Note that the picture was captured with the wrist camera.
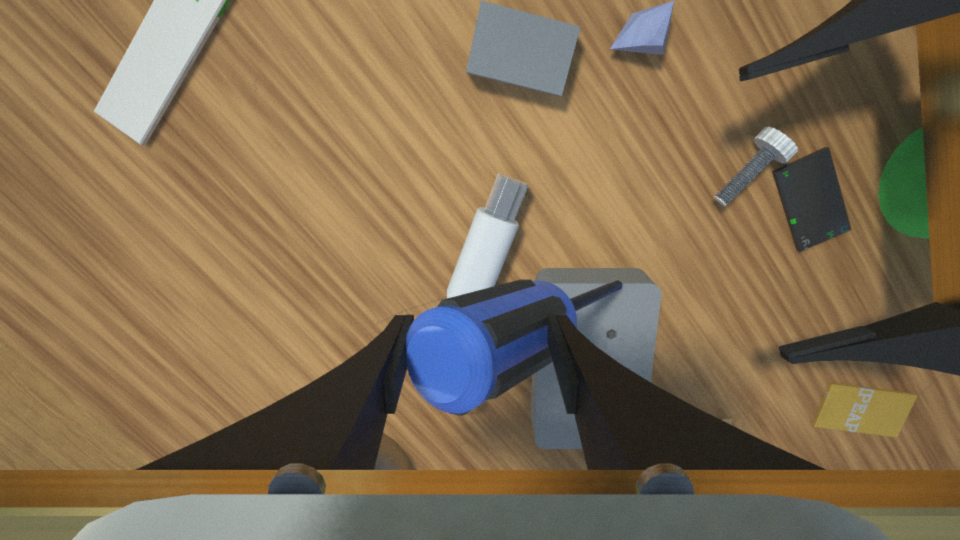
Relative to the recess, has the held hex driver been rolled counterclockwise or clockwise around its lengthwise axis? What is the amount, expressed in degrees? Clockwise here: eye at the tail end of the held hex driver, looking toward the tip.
0 degrees

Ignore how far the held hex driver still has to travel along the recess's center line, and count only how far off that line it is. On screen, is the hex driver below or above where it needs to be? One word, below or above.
above

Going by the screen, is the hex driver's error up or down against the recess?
The error is up on the screen.

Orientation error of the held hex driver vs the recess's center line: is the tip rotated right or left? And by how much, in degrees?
right, 32 degrees

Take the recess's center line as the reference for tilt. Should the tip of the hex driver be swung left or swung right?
It should be swung left.

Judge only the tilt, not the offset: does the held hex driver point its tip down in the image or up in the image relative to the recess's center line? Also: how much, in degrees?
down, 10 degrees

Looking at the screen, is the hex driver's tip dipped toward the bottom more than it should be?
Yes

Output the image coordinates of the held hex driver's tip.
(617, 285)

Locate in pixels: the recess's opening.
(611, 334)

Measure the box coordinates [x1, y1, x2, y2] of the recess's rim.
[606, 329, 616, 339]

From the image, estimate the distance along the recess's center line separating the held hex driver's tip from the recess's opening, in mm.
1.1 mm

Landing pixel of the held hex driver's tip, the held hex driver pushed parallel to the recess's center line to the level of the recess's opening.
(617, 284)
